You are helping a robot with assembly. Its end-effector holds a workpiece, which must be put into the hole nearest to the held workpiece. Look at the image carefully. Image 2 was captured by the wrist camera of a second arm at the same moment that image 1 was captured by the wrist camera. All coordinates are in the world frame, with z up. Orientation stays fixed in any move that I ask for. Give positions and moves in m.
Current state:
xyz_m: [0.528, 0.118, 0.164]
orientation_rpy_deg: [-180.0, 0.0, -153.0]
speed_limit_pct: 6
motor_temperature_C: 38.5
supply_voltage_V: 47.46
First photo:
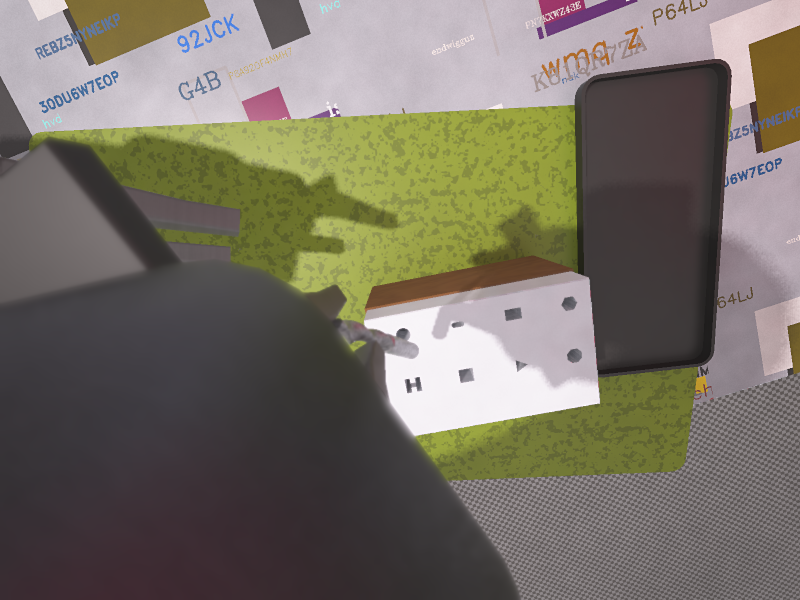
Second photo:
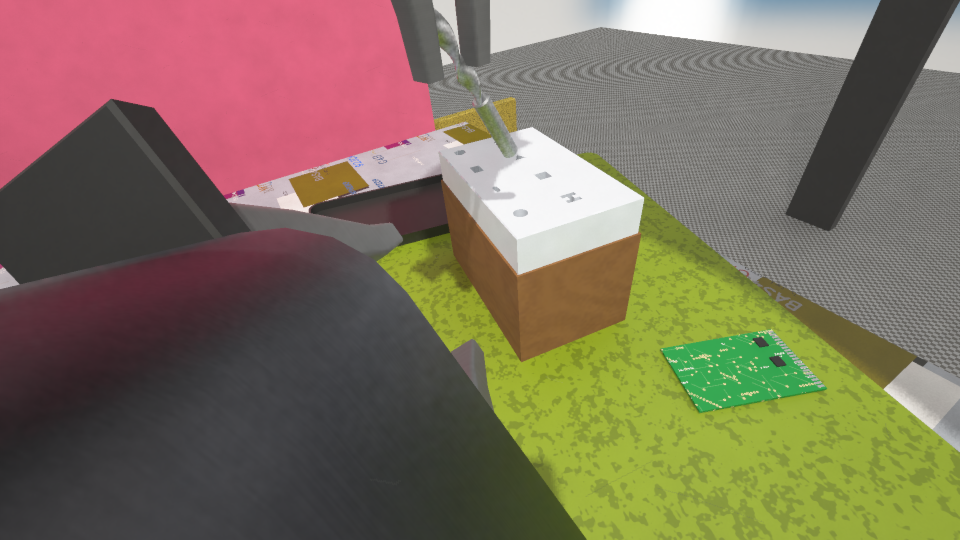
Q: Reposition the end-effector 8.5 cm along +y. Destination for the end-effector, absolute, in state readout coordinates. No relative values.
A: [0.528, 0.203, 0.164]
